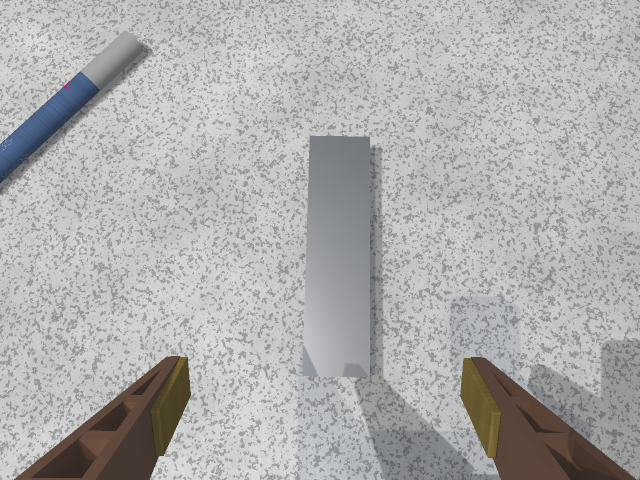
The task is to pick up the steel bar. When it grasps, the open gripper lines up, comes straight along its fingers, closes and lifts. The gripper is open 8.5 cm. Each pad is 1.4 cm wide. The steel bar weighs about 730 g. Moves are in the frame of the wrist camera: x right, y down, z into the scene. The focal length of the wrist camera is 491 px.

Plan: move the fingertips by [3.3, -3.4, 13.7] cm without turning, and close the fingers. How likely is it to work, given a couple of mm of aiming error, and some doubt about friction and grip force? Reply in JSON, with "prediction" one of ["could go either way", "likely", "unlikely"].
{"prediction": "could go either way"}
